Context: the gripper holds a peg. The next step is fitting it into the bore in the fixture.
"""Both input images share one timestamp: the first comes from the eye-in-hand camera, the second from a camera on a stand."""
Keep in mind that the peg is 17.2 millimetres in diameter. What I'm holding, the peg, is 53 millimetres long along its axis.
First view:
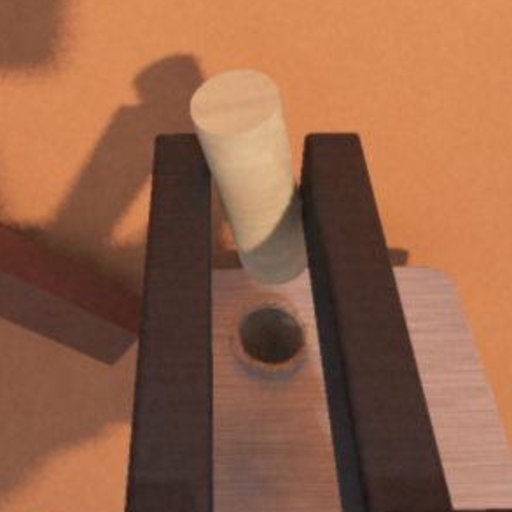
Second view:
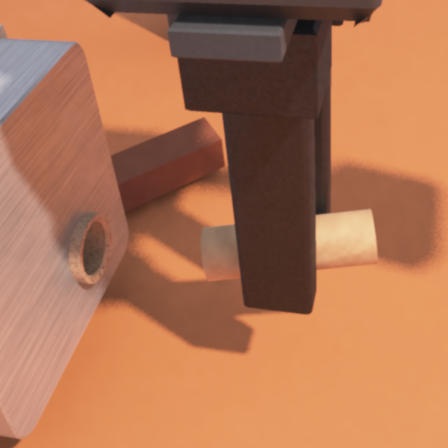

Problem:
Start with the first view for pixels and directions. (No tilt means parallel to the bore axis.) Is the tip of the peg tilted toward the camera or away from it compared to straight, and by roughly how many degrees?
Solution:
Away from the camera, 7°
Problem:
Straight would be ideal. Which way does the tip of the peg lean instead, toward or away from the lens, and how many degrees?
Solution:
Away from the lens, 7°
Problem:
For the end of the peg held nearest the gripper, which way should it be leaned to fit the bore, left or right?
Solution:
right
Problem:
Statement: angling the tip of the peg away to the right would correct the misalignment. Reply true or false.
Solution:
false
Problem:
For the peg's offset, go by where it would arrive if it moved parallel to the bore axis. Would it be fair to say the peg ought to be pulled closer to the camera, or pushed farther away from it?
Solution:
pushed
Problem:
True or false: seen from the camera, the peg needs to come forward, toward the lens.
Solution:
False
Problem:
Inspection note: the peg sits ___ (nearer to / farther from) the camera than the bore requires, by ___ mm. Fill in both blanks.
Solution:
Nearer to, 2.3 mm
